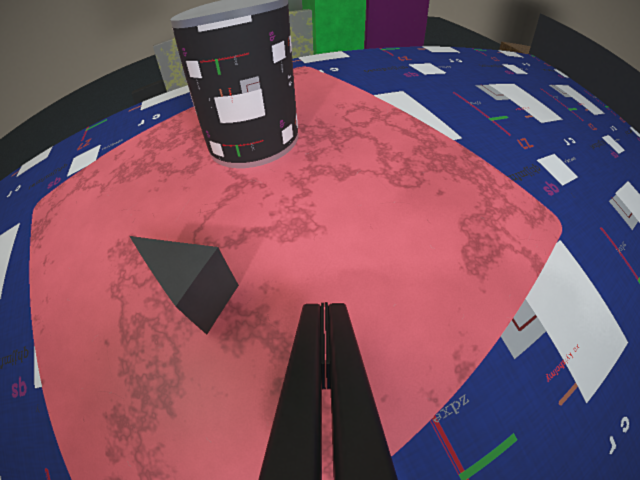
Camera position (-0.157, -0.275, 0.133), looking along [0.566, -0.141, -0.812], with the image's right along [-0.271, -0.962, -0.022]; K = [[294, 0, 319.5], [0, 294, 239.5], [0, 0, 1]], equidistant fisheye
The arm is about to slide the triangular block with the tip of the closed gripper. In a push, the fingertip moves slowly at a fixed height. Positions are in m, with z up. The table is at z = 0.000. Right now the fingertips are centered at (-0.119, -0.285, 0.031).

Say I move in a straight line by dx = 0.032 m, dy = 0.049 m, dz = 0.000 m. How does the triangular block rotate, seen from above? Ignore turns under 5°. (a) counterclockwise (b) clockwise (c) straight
c

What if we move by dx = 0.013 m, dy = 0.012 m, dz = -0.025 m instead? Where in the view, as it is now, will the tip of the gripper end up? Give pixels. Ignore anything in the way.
(291, 315)

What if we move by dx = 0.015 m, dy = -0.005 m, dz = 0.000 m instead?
(327, 277)

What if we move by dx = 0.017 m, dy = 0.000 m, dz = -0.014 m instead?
(313, 291)
